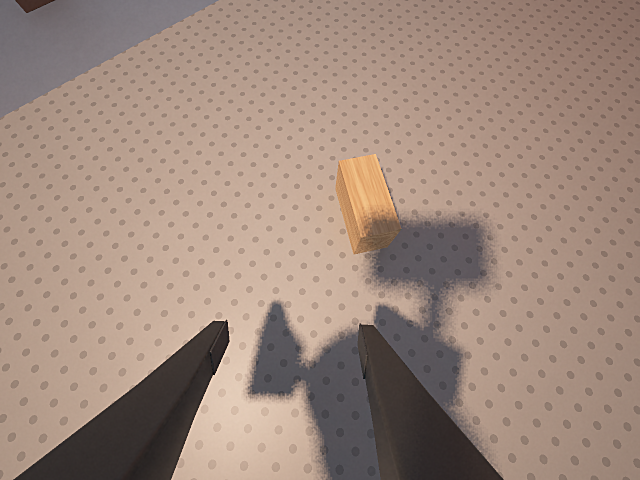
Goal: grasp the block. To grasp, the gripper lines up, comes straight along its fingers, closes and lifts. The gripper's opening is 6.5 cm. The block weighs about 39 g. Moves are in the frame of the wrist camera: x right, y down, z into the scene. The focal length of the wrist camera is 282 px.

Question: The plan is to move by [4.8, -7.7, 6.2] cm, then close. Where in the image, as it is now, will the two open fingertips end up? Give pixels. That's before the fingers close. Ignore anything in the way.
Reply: [323, 196] and [413, 199]

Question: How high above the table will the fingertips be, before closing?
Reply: 2.9 cm

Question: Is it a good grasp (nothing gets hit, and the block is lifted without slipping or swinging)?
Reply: Yes.

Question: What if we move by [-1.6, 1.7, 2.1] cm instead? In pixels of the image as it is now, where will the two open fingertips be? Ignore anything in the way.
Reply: [212, 347] and [326, 350]

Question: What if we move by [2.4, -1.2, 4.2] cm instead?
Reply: [286, 291] and [386, 293]

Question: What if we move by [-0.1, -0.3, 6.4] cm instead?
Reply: [255, 298] and [344, 300]

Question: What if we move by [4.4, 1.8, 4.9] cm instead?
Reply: [318, 333] and [414, 335]

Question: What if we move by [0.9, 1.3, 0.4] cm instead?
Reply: [248, 352] and [374, 356]

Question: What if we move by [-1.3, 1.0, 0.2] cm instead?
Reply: [204, 348] and [332, 352]

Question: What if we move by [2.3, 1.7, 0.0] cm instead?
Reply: [274, 364] and [404, 367]
